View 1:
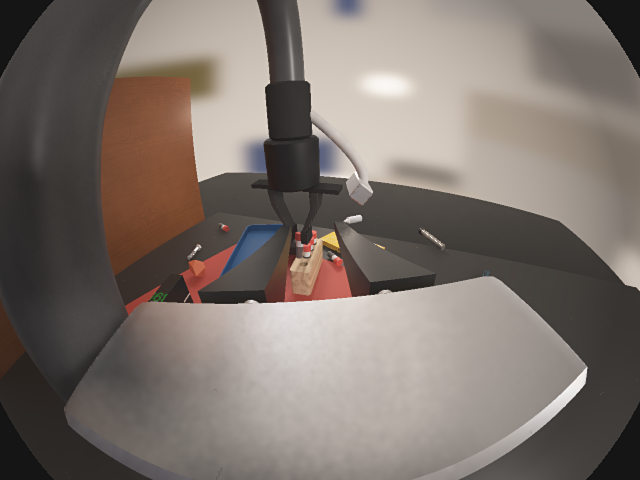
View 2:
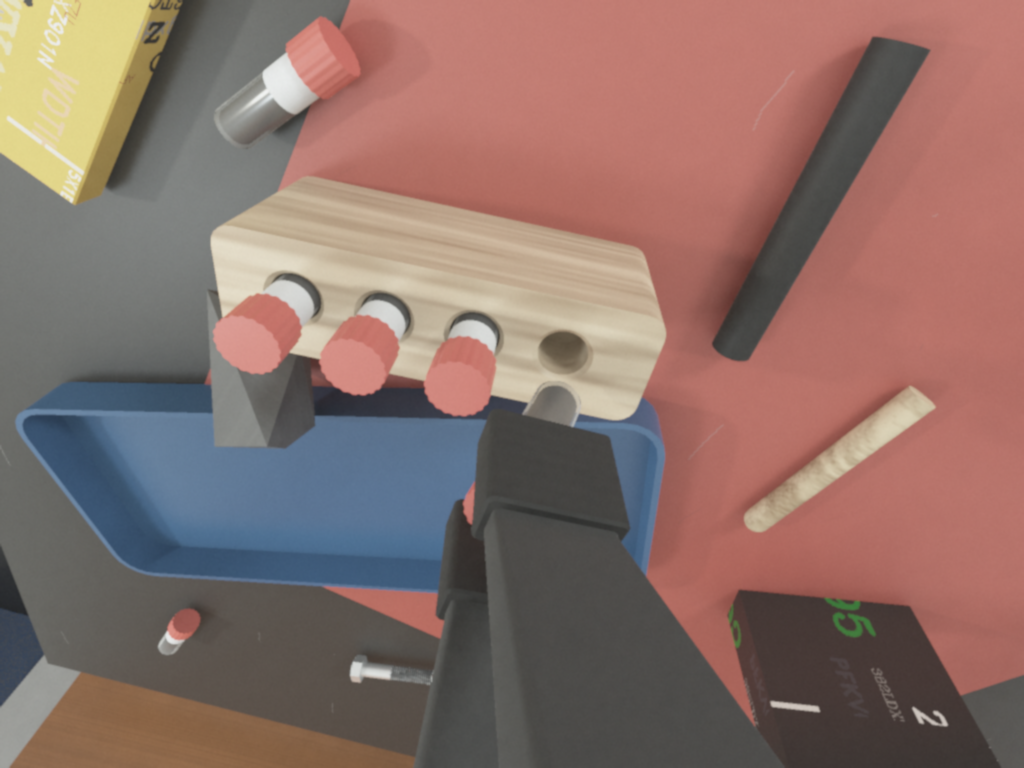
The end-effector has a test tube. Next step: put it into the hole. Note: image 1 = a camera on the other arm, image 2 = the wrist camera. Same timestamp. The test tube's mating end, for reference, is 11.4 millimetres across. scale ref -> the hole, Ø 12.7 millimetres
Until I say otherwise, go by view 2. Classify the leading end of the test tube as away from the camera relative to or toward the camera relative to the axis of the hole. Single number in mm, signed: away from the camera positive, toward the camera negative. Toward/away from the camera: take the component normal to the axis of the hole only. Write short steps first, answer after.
View 2: tip at (558, 399), hole at (562, 356)
View 1: tip at (299, 257), hole at (303, 263)
Let g be the gap along the axis, d the offset away from view 2's camera, and s the offset to the right in view 2
s ≈ -0.5 mm
In view 2 it looks 10.3 mm out along the axis: 0.53 g + 0.85 d = 10.3
In view 1 it looks 9.2 mm out along the axis: 0.83 g + 0.04 d - 0.56 s = 9.2
Solving: g = 10.5 mm, d = 5.6 mm
So: +5.6
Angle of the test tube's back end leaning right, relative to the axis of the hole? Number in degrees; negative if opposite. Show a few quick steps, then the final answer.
Tip at (558, 399)
10 mm back along its center line: (546, 423)
If it were straight, that would be at (557, 426)
The difference has a component of 10.8 px left
At about 4.51 px/mm, that's 10.8 / 4.51 = 2.4 mm
Its back end leans asin(2.4 / 10) = 14° that way, so its tip points right
So: -14
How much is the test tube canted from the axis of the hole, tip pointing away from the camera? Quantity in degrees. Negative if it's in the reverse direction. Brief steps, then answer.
Tip at (558, 399)
10 mm back along its center line: (546, 423)
If it were straight, that would be at (557, 426)
The difference has a component of 1.6 px toward the camera
At about 3.47 px/mm, that's 1.6 / 3.47 = 0.5 mm
Its back end leans asin(0.5 / 10) = 3° that way, so its tip points away from the camera
So: +3
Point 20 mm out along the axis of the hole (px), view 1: (302, 252)
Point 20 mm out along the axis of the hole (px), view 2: (560, 405)
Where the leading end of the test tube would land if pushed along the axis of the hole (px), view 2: (559, 374)
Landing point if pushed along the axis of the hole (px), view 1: (299, 263)
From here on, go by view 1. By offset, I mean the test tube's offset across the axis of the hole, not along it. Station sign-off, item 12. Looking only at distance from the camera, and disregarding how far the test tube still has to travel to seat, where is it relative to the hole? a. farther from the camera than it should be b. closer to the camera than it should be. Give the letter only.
a
